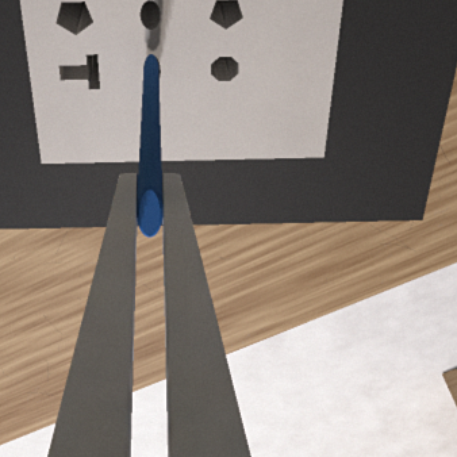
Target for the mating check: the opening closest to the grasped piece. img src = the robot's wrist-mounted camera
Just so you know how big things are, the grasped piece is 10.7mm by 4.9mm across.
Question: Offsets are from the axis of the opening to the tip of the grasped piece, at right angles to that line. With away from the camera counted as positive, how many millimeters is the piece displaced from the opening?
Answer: -2 mm
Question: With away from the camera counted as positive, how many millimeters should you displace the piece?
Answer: 2 mm
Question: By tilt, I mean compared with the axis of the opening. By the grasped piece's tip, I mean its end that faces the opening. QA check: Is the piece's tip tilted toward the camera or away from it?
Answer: The tip is tilted 10° away from the camera.
